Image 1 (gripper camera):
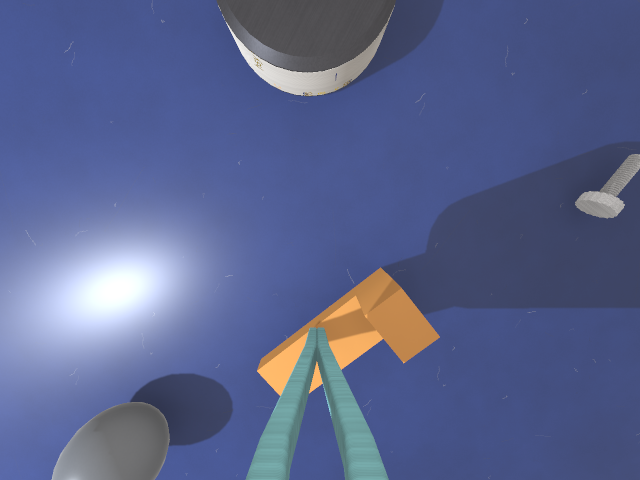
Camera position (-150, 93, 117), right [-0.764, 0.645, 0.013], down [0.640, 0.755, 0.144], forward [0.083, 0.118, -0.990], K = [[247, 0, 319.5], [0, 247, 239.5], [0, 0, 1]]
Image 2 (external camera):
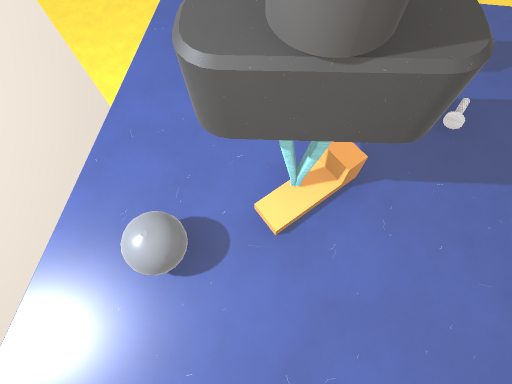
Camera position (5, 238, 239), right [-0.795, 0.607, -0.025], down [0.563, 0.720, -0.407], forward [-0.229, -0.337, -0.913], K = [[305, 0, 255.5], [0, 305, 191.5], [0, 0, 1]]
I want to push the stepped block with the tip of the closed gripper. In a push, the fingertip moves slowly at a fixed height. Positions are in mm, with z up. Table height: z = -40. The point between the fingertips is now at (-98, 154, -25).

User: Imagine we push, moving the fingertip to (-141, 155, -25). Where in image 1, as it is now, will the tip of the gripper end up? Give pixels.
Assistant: (372, 293)

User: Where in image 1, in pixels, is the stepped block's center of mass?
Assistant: (353, 330)

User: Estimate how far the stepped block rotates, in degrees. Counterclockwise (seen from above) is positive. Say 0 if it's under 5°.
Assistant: -10
